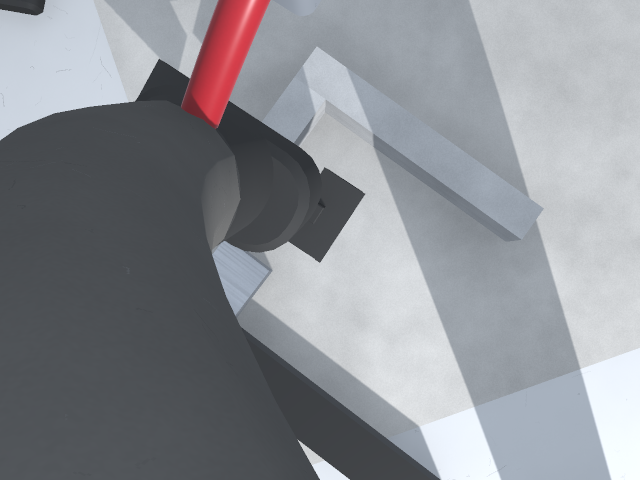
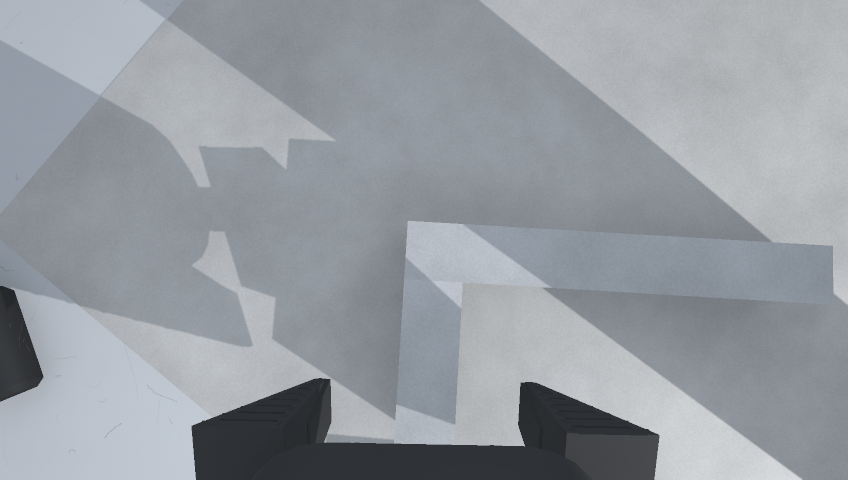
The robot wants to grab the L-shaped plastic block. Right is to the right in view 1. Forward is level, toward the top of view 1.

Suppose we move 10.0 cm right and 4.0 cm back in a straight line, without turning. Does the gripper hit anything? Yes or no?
Yes
